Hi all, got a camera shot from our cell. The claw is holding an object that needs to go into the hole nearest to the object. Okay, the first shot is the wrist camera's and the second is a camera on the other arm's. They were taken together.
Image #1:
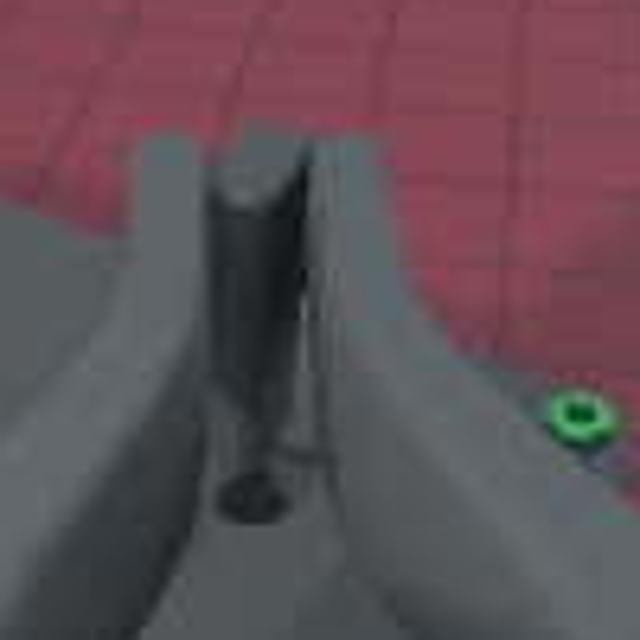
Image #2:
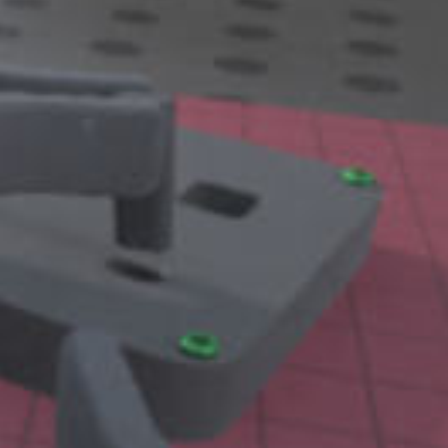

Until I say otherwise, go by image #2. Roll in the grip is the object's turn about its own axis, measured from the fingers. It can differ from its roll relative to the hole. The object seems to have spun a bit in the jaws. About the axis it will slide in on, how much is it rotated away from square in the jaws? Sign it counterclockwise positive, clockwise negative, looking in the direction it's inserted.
-25°

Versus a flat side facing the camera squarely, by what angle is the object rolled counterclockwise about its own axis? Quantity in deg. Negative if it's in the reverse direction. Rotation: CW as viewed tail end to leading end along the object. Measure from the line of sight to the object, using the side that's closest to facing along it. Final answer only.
-17

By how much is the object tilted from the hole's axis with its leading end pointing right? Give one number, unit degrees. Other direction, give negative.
+8

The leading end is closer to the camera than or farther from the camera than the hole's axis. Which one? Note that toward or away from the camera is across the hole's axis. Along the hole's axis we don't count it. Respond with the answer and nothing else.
farther

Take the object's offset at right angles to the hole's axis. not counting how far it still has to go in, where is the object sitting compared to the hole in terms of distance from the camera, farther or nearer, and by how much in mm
farther, 2 mm

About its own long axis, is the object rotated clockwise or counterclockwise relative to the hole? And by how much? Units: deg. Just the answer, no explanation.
counterclockwise, 7 degrees

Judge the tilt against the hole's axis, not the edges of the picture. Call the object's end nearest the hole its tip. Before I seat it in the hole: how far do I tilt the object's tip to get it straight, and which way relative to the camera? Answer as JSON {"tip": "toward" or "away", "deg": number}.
{"tip": "toward", "deg": 3}
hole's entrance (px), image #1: [267, 481]
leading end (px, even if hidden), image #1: [247, 433]
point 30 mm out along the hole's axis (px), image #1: [276, 111]
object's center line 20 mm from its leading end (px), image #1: [258, 214]
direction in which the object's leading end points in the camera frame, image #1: [-0.02, 0.83, 0.56]
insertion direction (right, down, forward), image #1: [0.00, 0.90, 0.43]
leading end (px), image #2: [143, 244]
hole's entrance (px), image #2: [136, 270]
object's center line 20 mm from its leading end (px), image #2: [143, 127]
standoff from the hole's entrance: 0.004 m
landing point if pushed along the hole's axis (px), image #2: [139, 266]
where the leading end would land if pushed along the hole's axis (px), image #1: [246, 476]
